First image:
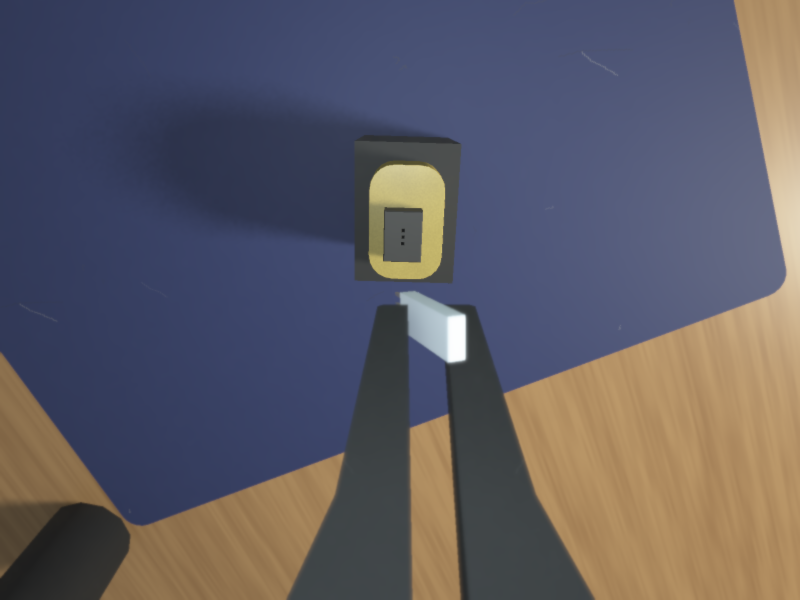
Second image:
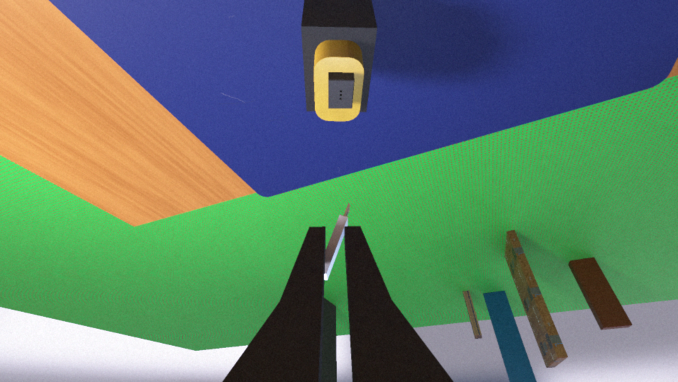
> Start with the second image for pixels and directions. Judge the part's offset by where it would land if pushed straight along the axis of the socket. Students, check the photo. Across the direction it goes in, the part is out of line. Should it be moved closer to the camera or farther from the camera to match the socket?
Closer
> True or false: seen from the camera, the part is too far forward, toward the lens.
False
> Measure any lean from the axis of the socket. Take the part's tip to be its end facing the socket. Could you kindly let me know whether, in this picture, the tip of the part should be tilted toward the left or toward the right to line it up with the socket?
The tip should be tilted toward the left.
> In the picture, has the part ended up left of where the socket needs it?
No
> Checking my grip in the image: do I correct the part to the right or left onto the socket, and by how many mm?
Left, 1.7 mm
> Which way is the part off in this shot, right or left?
It's off to the right.
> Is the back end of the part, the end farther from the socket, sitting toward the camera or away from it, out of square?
Away from it
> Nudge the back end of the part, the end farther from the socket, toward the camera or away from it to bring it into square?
Toward the camera
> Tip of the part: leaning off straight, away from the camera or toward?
Toward
